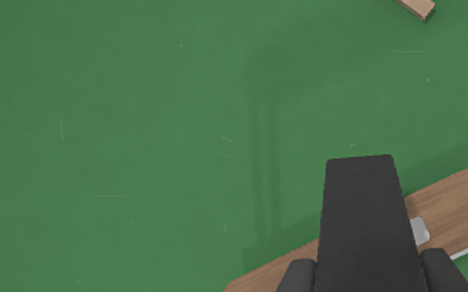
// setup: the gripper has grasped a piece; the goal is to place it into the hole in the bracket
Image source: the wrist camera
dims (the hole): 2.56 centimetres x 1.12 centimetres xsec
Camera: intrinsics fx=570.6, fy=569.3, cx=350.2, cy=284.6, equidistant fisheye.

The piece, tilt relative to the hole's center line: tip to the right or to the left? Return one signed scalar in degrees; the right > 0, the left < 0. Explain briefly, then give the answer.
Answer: Tip at [360, 169]
50 mm back along its center line: [364, 224]
If it were straight, that would be at [339, 148]
The difference has a component of 22.9 px to the right
At about 3.54 px/mm, that's 22.9 / 3.54 = 6.5 mm
Its back end leans asin(6.5 / 50) = 7° that way, so its tip points to the left
Final answer: -7
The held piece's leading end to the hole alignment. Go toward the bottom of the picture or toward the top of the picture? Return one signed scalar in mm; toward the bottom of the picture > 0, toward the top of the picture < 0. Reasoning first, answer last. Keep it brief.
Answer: Tip at [360, 169], hole at [397, 240]
Gap along the axis ≈ 26.9 mm
Pushed straight in, it lands at [367, 177]
Its miss has a component of 63.1 px toward the top of the picture
Scale that way ≈ 2.43 px/mm
Offset = 63.1 / 2.43 = 26.0 mm
Final answer: +26.0
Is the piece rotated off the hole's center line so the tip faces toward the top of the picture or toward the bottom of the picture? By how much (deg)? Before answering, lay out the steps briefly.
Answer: Tip at [360, 169]
50 mm back along its center line: [364, 224]
If it were straight, that would be at [339, 148]
The difference has a component of 74.1 px toward the bottom of the picture
At about 3.53 px/mm, that's 74.1 / 3.53 = 21.0 mm
Its back end leans asin(21.0 / 50) = 25° that way, so its tip points toward the top of the picture
Final answer: up, 25°
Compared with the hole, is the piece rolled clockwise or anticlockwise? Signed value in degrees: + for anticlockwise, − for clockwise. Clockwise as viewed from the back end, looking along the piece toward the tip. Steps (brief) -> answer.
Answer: Across its tip, its midline runs from [326, 172] to [393, 166]
Matched to the hole, that would run from [330, 183] to [390, 155]
So it's rolled about 22° clockwise
Final answer: -22
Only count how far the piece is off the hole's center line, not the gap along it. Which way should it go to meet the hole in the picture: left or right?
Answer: Right
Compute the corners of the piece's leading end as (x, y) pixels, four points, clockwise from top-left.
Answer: [325, 159], [392, 153], [394, 179], [328, 185]
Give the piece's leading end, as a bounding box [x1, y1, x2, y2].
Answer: [325, 153, 394, 185]
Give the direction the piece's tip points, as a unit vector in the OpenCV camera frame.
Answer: [-0.01, -0.50, 0.87]
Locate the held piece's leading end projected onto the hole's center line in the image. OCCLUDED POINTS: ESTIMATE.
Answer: [393, 240]
